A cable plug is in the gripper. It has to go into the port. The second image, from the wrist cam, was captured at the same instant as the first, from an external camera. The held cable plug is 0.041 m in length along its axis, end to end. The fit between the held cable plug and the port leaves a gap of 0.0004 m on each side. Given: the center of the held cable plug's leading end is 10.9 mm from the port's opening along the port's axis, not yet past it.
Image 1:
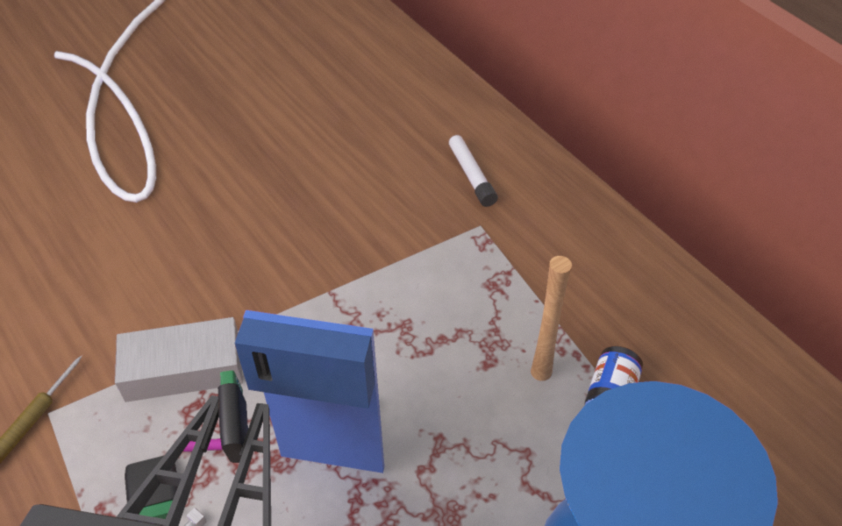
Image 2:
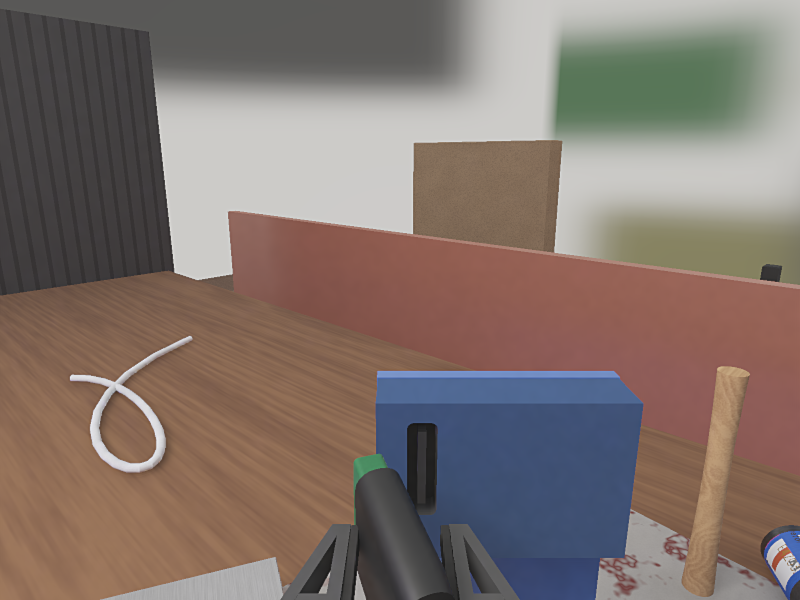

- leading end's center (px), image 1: [231, 380]
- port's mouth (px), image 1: [262, 366]
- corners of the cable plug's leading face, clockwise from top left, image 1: [219, 371], [233, 369], [243, 389], [229, 391]
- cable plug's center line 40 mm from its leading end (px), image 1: [235, 451]
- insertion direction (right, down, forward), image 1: [0.18, -0.77, 0.62]
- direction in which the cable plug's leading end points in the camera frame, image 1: [-0.15, -0.86, 0.49]
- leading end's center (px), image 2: [367, 498]
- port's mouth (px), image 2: [421, 470]
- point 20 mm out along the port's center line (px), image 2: [425, 517]
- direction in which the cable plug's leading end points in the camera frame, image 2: [-0.32, -0.39, 0.86]
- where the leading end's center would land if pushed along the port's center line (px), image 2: [370, 474]
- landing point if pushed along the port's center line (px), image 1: [237, 363]
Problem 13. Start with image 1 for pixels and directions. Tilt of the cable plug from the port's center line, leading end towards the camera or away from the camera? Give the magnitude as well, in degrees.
towards, 3°
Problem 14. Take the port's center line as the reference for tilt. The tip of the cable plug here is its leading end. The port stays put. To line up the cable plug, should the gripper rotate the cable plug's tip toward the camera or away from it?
Rotate the tip 3° away from the camera.
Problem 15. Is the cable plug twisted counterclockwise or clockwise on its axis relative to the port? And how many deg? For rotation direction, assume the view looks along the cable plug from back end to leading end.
0°
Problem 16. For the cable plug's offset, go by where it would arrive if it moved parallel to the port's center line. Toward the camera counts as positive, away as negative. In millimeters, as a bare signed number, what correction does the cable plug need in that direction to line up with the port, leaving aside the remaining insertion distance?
5.6
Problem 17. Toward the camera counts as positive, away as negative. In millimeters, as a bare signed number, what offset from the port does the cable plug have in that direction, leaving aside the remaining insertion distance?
-5.6
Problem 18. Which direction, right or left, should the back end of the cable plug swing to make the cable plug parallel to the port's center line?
left
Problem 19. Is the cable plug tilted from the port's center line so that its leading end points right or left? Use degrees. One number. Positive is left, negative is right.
+21
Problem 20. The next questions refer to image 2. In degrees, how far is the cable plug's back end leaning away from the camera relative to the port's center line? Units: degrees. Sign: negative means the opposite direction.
+9
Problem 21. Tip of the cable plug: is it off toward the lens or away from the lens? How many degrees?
Toward the lens, 9°
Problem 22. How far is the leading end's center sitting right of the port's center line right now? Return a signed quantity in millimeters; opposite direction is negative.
-14.0
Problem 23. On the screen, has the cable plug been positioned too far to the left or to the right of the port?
It has been positioned too far to the left.
